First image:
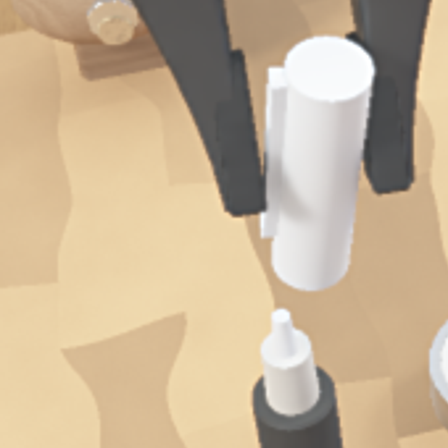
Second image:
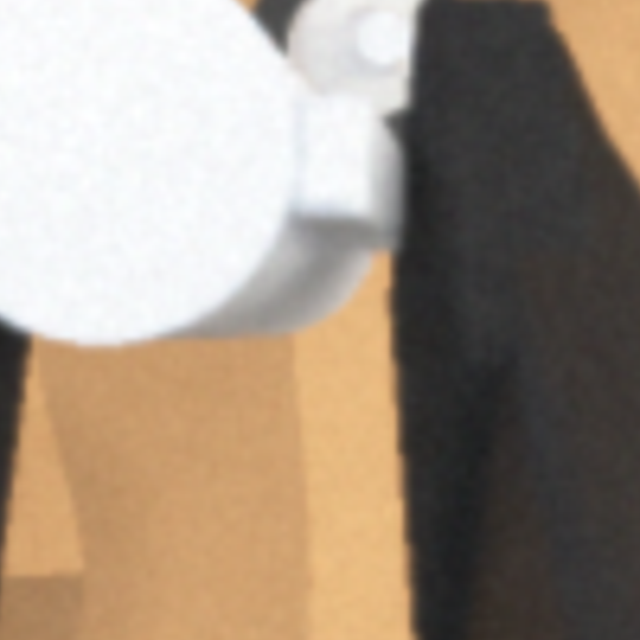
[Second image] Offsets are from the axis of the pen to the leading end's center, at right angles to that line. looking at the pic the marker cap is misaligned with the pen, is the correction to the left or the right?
to the right
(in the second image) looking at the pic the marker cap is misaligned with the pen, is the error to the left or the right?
to the left
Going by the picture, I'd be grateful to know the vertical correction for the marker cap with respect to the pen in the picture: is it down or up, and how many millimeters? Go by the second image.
Up, 10 mm
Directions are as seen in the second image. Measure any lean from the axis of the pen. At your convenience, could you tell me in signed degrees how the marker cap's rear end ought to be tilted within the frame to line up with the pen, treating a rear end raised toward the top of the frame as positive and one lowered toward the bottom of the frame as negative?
-6°
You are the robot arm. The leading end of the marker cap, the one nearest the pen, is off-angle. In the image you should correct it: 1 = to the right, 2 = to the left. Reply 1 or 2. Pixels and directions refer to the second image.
2
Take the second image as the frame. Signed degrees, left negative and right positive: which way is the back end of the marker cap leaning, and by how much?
-8°
